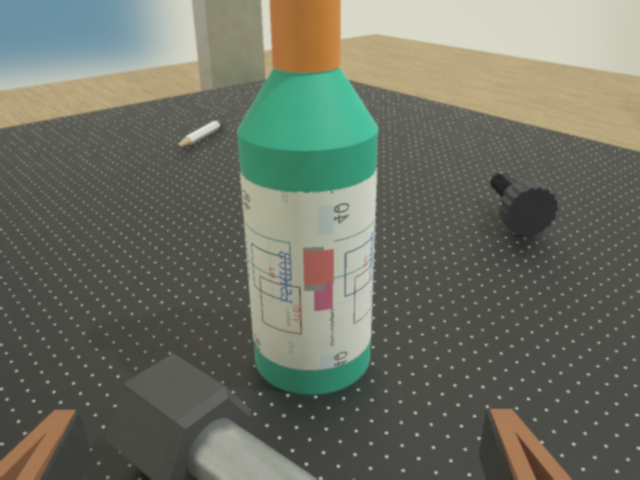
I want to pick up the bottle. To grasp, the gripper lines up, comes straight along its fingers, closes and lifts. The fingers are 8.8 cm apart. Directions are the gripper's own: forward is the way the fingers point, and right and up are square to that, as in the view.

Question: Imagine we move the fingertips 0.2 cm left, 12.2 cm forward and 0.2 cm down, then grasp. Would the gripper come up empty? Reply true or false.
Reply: true
